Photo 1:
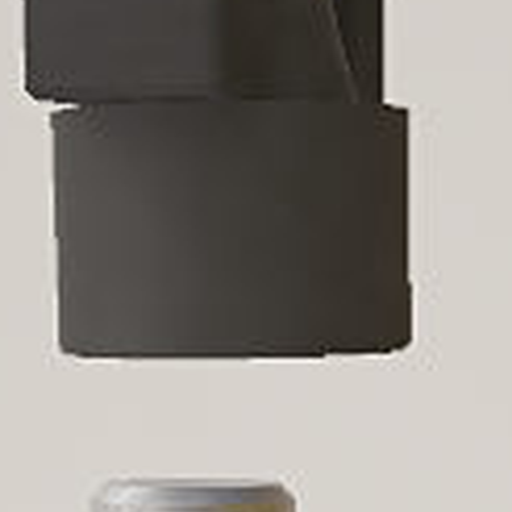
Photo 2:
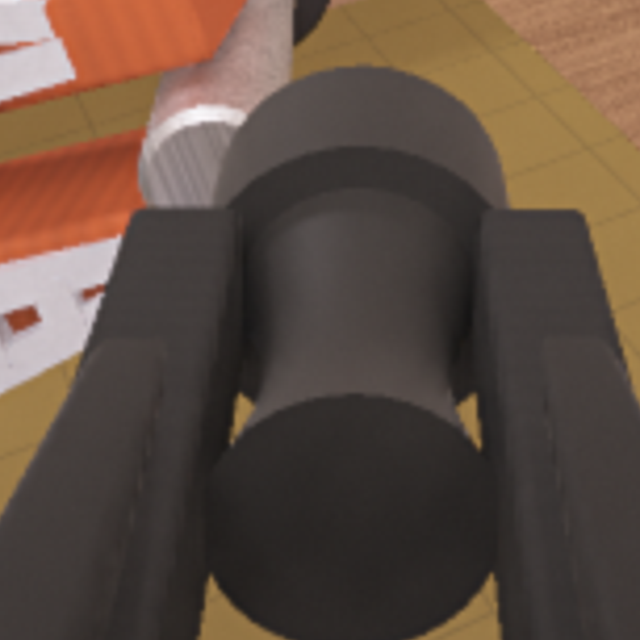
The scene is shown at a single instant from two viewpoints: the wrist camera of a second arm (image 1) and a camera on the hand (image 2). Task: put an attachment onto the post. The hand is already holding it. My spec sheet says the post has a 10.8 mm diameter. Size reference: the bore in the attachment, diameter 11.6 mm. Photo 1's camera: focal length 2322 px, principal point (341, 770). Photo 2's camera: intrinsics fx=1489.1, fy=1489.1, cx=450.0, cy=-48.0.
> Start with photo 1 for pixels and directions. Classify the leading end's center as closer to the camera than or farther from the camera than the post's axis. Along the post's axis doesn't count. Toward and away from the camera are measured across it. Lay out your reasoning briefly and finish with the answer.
Photo 1: leading end at (235, 351), post at (192, 482)
Photo 2: leading end at (361, 198), post at (212, 179)
Let g be the gap along the axis, d the offset away from photo 1's camera, and s the offset to the right in photo 1
s ≈ 2.4 mm
In photo 1 it looks 7.3 mm out along the axis: 1.0 g + 0.06 d = 7.3
In photo 2 it looks 10.2 mm across the axis (right is positive): 0.86 d + 0.51 s = 10.2
Solving: g = 6.7 mm, d = 10.4 mm
So: farther

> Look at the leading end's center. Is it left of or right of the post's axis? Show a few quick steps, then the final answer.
Leading end at (235, 351), post at (192, 482)
Gap along the axis ≈ 6.7 mm
Pushed straight on, it lands at (236, 472)
Its miss has a component of 44.4 px right
Scale that way ≈ 18.45 px/mm
Offset = 44.4 / 18.45 = 2.4 mm
So: right

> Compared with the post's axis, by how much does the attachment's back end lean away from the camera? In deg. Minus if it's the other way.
-2
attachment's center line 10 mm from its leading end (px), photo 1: (231, 167)
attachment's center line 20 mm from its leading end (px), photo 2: (356, 362)
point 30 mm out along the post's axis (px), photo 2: (175, 428)
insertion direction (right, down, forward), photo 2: [-0.09, -0.30, 0.95]
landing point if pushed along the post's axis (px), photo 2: (358, 156)

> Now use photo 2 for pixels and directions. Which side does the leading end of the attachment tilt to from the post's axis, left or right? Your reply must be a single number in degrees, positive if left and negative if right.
-2

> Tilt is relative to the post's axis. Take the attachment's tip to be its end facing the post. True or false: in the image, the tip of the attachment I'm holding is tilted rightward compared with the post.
True
